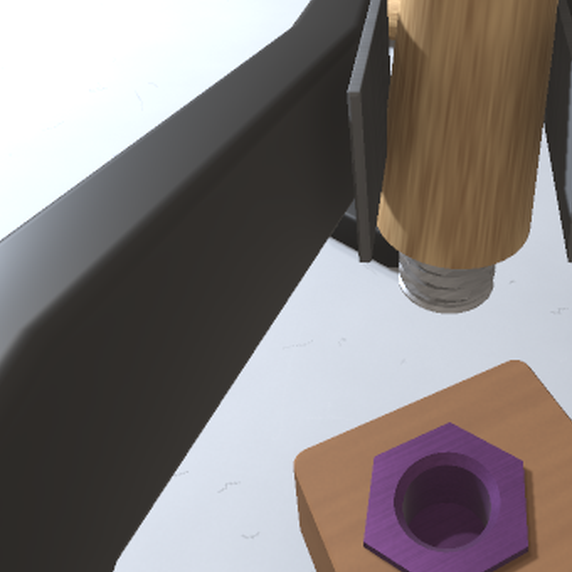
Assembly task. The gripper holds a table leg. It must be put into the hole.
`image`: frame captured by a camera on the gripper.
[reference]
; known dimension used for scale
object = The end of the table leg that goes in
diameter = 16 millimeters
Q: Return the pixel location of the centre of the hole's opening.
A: (447, 499)

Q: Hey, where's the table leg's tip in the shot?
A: (445, 280)

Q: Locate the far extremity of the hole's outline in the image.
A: (447, 459)

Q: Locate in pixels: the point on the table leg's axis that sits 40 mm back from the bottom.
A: (471, 64)

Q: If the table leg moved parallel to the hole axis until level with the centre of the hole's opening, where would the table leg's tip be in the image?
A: (441, 492)

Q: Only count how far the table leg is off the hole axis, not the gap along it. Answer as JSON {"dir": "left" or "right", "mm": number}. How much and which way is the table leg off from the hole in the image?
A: {"dir": "left", "mm": 1.1}

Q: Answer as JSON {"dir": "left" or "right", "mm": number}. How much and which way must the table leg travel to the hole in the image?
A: {"dir": "right", "mm": 1.1}

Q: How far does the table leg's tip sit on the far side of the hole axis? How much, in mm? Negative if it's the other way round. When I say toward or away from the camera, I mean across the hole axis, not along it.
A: +1.3

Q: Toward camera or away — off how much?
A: 1.3 mm away from the camera.

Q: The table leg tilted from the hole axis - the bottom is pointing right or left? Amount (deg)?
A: Left, 5°

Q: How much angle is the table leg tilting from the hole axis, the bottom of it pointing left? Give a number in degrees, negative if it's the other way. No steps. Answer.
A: +5
